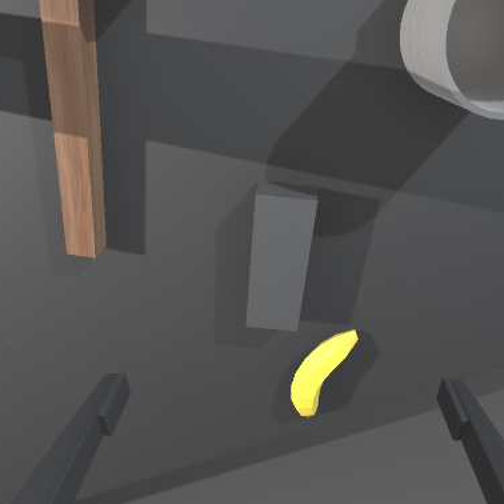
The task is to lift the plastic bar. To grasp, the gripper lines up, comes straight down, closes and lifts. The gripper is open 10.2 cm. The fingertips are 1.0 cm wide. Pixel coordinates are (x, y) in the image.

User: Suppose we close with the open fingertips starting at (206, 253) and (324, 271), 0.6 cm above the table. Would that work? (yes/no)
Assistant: yes
